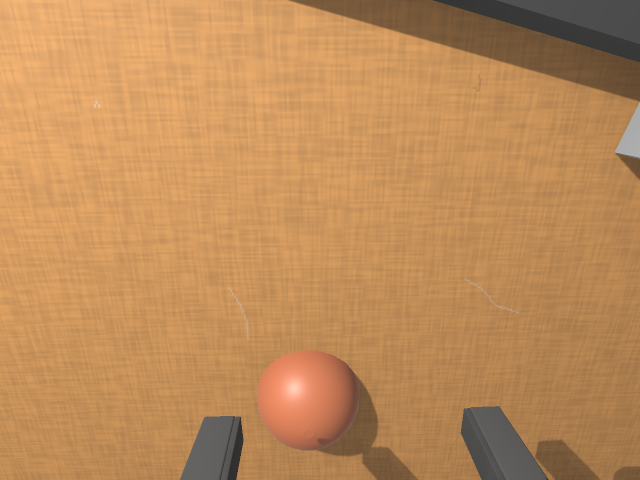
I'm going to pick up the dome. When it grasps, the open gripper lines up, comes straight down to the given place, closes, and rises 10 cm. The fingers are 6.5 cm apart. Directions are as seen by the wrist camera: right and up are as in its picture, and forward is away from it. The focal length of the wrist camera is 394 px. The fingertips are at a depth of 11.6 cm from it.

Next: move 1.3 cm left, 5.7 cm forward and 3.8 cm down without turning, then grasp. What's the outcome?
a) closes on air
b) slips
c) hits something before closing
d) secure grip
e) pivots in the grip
b

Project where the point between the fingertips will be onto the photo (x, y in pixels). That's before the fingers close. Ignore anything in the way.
(313, 450)

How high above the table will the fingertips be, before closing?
1.7 cm

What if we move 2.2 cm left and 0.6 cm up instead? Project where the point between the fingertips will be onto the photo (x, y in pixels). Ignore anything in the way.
(277, 403)

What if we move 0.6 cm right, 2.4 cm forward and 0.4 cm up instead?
(364, 381)

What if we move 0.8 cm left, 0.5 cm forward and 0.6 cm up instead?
(326, 397)

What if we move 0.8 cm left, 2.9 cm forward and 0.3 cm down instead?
(323, 396)

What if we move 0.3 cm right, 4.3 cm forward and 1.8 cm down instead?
(351, 419)

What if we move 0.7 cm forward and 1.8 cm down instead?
(350, 471)
